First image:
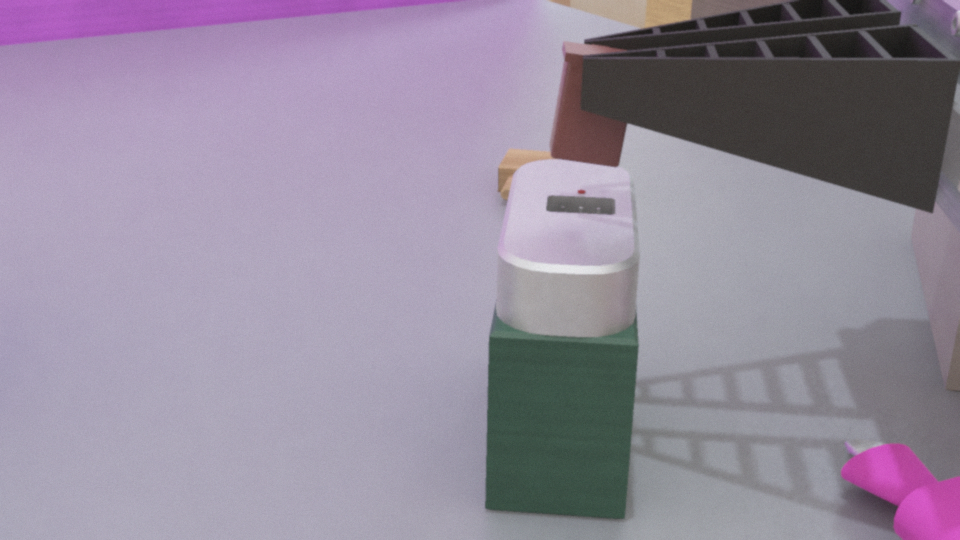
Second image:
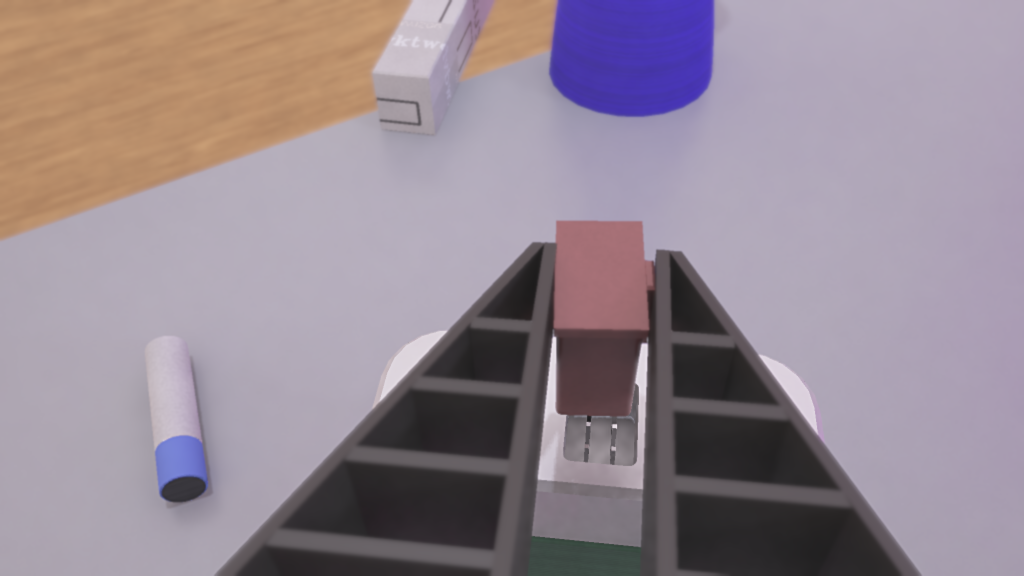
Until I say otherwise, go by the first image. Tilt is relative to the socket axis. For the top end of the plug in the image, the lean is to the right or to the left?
right

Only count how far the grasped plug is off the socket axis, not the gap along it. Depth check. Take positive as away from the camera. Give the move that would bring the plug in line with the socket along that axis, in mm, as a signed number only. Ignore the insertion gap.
+2

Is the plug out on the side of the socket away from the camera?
No
